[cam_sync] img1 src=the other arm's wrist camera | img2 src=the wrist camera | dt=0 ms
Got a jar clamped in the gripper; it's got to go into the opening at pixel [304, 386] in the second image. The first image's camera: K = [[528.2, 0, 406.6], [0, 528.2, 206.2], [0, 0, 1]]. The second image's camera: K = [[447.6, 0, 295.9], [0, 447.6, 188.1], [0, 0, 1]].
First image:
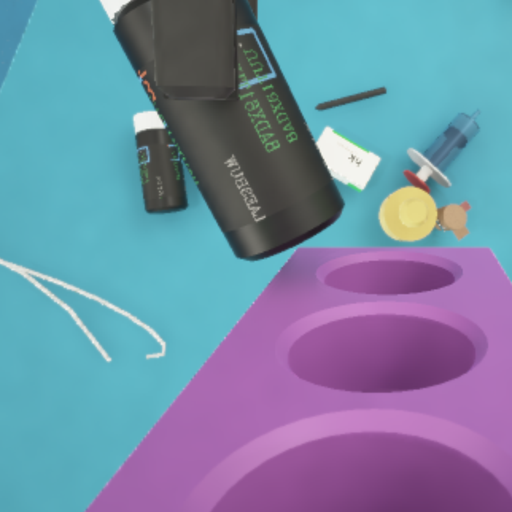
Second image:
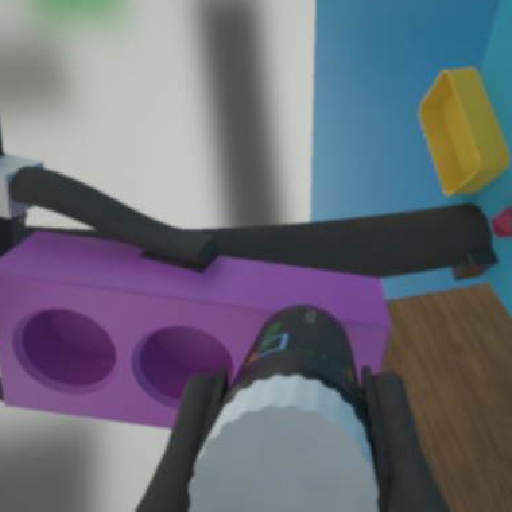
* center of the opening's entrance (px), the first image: (389,270)
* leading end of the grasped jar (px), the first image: (294,235)
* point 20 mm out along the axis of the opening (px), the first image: (389,190)
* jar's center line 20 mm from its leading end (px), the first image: (256,160)
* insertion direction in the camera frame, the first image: [0.00, 0.98, 0.18]
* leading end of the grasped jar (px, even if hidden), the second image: (303,351)
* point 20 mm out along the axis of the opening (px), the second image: (301,439)
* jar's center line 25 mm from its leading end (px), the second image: (298,382)
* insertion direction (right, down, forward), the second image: [0.06, -0.35, 0.93]
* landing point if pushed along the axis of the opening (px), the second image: (304,330)
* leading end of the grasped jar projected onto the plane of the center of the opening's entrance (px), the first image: (296,273)
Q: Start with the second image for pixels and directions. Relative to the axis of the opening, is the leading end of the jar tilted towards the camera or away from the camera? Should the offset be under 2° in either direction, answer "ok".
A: away
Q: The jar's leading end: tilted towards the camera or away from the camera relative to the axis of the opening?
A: away
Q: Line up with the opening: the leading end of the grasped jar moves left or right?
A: right
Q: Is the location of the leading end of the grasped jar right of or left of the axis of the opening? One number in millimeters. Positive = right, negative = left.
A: -1
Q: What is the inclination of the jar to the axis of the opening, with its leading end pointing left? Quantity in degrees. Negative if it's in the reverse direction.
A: -1
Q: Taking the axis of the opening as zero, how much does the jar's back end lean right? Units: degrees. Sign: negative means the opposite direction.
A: -1
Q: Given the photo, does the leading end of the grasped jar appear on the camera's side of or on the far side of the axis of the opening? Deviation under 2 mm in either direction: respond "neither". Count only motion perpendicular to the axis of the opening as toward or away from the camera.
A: camera's side
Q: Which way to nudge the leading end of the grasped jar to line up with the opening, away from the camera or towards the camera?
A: away
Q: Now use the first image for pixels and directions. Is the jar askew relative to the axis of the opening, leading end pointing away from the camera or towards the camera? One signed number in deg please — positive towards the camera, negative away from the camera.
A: 0
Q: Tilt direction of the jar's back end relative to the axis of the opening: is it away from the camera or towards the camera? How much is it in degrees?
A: 0°
